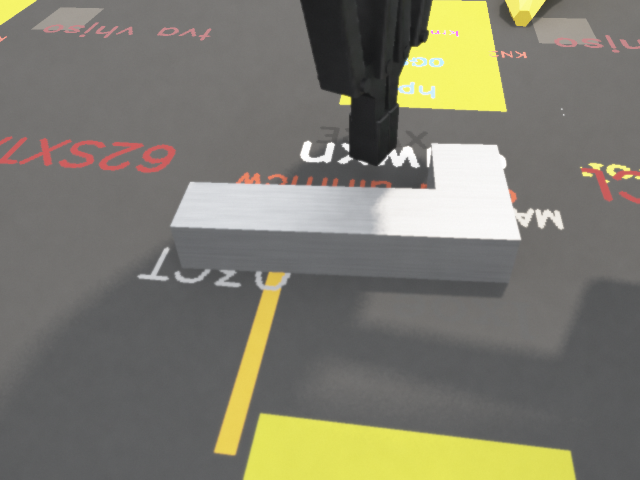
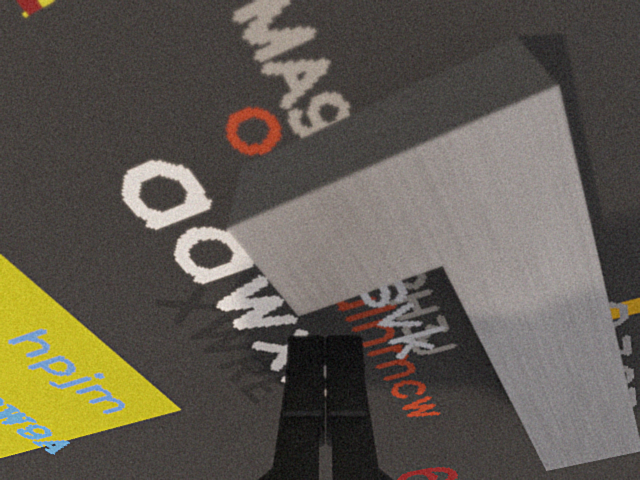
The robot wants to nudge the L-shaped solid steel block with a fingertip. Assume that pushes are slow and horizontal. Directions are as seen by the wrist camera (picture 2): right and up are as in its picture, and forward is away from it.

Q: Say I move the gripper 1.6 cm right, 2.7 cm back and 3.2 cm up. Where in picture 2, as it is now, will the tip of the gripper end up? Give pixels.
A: (424, 200)

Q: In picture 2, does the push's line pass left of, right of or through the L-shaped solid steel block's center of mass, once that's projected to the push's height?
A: Left of it

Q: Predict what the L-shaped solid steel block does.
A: It slides, and turns clockwise by about 20° (seen from above).

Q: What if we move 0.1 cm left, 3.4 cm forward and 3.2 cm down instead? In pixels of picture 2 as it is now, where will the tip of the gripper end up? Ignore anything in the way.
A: (319, 434)
